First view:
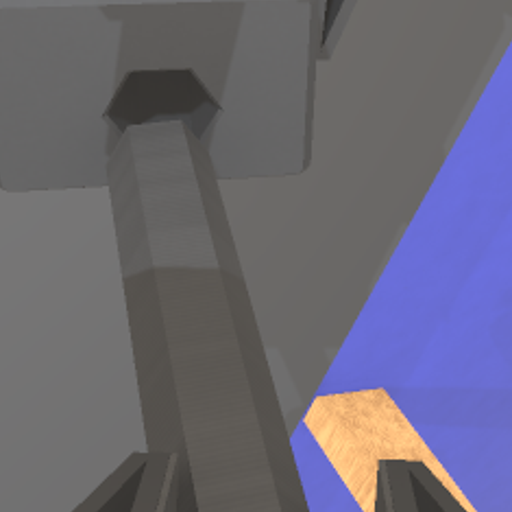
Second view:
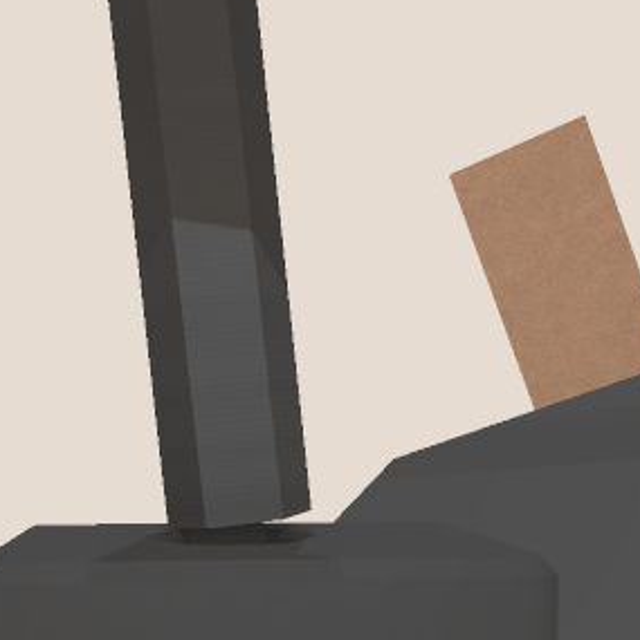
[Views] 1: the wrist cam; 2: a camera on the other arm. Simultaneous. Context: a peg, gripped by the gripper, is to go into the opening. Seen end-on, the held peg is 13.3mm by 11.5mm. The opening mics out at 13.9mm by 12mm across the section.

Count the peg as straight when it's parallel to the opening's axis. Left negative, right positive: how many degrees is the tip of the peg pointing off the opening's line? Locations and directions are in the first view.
-6°
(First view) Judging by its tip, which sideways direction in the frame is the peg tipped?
Left
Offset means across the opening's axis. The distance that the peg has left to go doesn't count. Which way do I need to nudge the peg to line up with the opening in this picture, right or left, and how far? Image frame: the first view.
Right, 0.9 mm
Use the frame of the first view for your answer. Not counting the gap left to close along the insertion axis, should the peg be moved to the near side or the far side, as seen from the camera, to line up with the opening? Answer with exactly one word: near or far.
near
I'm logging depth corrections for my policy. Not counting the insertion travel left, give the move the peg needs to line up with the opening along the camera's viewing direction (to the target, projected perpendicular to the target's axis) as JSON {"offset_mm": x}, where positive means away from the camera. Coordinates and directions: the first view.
{"offset_mm": -6.3}
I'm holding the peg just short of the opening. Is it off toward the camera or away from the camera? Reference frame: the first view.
It's off away from the camera.
